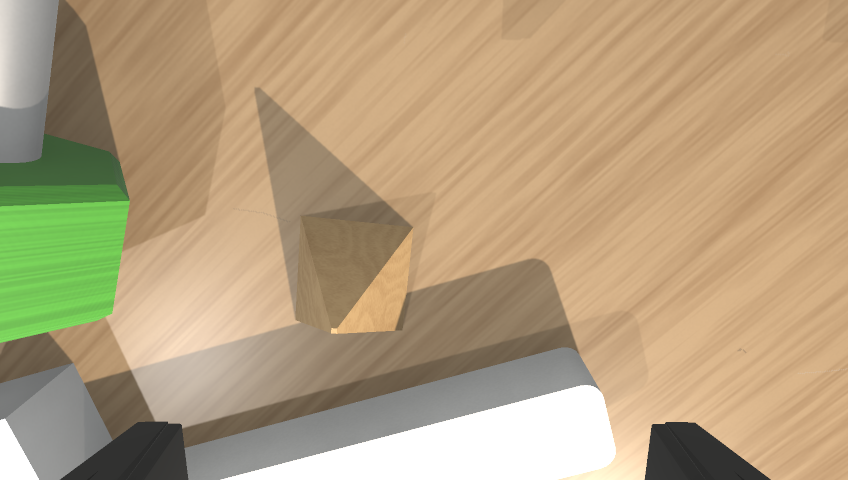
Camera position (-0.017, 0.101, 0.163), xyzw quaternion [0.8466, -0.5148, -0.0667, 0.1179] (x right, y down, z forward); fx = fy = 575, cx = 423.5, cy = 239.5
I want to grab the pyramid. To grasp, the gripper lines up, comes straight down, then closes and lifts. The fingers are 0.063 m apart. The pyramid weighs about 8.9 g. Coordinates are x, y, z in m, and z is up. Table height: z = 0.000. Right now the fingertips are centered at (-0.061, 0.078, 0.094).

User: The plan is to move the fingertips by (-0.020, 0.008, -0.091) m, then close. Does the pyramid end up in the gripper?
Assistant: Yes.

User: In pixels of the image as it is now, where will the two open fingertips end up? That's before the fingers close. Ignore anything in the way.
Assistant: (255, 304) and (469, 305)

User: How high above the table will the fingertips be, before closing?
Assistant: 0.004 m
